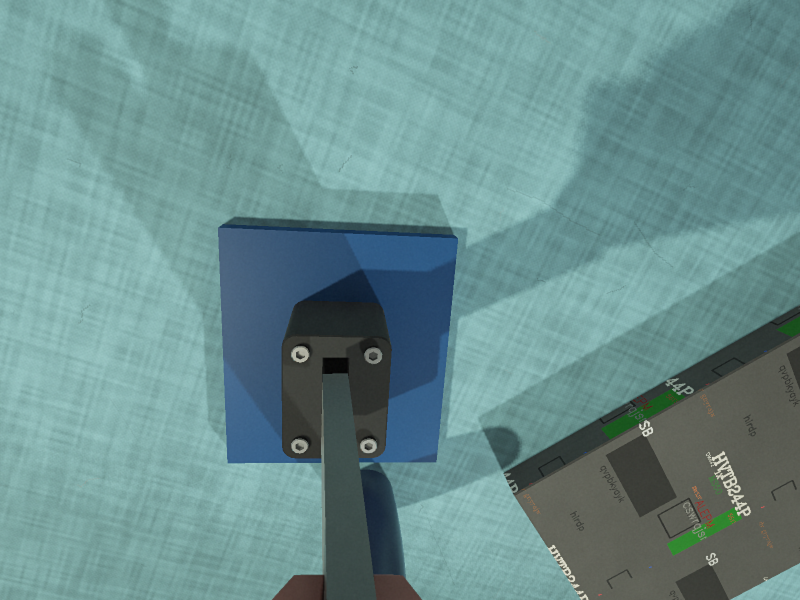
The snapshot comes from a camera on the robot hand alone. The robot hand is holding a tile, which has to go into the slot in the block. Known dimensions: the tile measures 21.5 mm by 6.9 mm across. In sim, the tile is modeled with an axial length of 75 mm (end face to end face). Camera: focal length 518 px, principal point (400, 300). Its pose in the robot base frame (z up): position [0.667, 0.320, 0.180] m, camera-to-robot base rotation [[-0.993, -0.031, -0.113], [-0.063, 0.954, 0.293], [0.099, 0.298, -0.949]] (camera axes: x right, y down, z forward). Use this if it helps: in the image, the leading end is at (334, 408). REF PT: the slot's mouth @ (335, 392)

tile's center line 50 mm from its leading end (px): (342, 538)
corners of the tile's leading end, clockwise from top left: (322, 373), (347, 373), (345, 441), (321, 442)
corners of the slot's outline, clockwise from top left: (322, 357), (349, 357), (346, 425), (321, 425)
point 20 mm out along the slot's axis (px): (333, 428)
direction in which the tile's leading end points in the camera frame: [-0.15, -0.29, 0.94]
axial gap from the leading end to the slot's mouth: 9.5 mm
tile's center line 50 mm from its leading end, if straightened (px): (328, 540)
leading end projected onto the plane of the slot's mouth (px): (334, 392)
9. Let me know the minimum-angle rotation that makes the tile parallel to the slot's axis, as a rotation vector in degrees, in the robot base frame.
[0, 3, 0]
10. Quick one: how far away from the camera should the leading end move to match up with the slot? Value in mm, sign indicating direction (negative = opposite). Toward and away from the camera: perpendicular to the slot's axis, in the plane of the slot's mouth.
-0.1
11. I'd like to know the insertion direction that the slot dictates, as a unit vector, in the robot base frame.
[0.00, 0.00, -1.00]
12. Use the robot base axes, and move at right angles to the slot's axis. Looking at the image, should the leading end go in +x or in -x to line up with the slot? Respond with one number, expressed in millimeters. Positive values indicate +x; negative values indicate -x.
0.0
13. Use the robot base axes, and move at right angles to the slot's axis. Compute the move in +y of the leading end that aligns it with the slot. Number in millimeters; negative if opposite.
-0.1
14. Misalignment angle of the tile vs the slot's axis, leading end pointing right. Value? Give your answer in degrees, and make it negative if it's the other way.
-3
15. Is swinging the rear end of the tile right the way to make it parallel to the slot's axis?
no
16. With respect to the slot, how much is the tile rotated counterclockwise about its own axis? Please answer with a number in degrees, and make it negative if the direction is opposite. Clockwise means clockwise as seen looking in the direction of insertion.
0
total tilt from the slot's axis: 3°
